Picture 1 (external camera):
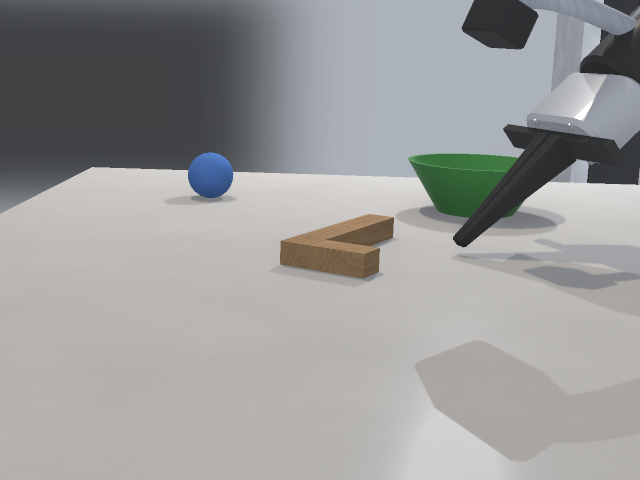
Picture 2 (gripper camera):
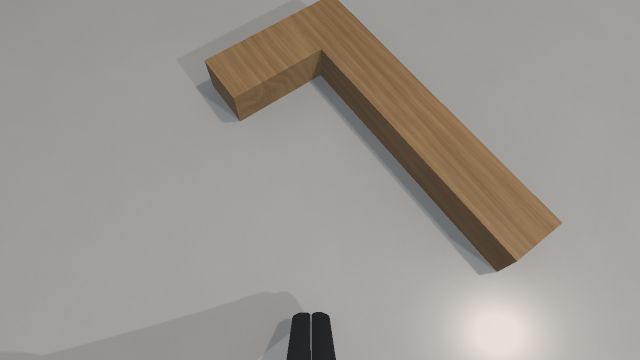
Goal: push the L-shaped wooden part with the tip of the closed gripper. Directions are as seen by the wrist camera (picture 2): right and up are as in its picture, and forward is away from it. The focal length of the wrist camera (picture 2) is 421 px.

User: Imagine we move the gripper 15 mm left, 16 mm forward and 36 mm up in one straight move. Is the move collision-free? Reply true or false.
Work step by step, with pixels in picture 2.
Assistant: Path of the gripper's tip: (311, 320) to (264, 187)
Height above the table: 7 mm to 7 mm
Nothing is in the way.
Answer: true
